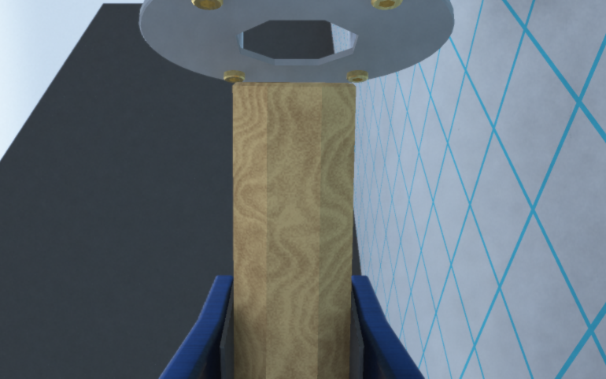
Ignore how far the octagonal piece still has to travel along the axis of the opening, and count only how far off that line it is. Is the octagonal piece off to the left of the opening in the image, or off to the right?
It's off to the left.

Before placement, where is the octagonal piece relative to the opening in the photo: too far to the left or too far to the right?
It's too far to the left.

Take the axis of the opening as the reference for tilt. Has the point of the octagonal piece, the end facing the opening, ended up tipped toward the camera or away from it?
Toward the camera

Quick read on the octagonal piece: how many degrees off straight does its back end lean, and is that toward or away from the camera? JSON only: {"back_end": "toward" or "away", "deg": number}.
{"back_end": "away", "deg": 18}

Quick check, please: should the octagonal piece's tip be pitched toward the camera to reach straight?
No

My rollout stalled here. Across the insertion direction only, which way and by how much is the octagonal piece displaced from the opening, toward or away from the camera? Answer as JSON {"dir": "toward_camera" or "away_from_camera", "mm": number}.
{"dir": "toward_camera", "mm": 1}

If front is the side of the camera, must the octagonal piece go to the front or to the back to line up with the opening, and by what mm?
To the back, 1 mm.
